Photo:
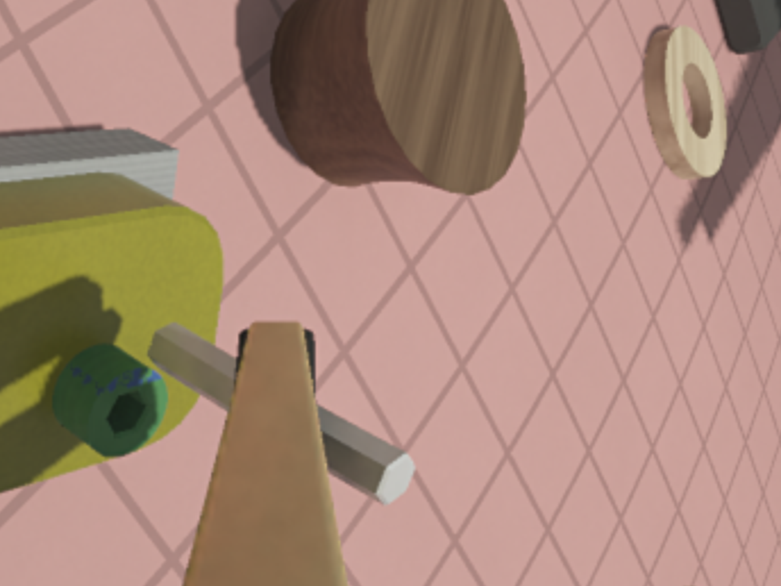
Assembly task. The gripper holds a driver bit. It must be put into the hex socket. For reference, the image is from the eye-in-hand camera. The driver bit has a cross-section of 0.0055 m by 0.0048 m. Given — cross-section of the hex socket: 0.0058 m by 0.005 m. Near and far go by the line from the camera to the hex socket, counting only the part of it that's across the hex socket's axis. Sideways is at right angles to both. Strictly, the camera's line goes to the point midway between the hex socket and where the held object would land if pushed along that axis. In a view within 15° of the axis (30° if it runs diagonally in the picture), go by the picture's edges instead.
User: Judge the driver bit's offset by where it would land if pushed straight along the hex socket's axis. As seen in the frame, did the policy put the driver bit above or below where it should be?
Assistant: Above
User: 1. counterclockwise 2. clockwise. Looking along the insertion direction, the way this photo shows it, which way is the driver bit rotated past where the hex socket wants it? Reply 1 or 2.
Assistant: 1
